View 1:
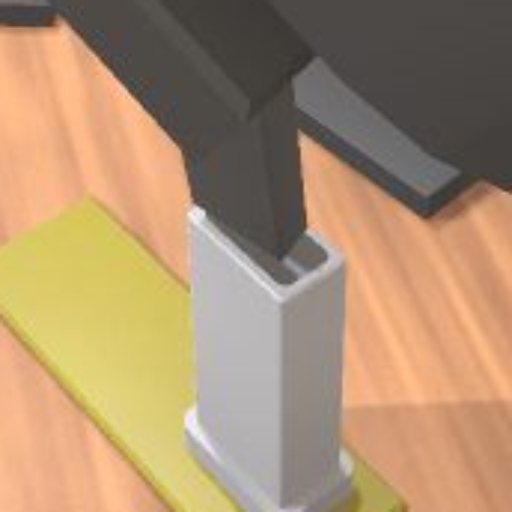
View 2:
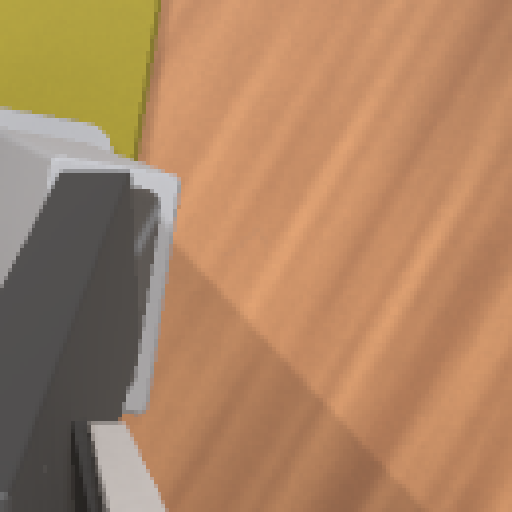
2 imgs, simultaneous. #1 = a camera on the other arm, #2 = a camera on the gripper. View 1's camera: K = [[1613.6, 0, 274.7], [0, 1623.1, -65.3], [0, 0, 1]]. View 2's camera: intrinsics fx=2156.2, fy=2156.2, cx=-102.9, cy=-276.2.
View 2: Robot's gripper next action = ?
Tilt the held block's tail end 16° right and 9° toward the top of the picture, pivoting on its tip. Roll it 13° clockwise, as seen from its tail end. Shift the held block 3 mm toward the bottom of the picture. Then push it straight in.
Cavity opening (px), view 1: (266, 234)
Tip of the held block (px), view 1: (249, 215)
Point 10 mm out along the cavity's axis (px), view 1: (265, 181)
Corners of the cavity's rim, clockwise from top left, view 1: (200, 213), (249, 183), (333, 257), (283, 289)
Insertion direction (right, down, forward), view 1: [0.00, 0.80, 0.59]
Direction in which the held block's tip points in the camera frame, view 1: [0.06, 0.58, 0.81]
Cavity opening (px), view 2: (99, 285)
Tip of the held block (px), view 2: (100, 257)
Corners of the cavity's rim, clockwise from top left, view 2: (67, 175), (163, 191), (132, 395), (35, 379)
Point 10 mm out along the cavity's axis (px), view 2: (120, 300)
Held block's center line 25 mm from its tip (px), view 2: (66, 347)
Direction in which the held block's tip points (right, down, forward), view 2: [0.19, -0.03, 0.98]
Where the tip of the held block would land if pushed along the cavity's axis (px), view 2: (95, 254)
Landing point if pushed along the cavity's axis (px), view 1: (249, 227)
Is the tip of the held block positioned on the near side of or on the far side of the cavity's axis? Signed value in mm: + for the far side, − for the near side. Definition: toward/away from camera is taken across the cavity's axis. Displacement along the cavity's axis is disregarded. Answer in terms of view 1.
1
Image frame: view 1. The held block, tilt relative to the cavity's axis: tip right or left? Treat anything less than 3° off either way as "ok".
Right
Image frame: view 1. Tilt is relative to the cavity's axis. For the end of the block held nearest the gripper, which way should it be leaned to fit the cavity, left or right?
right
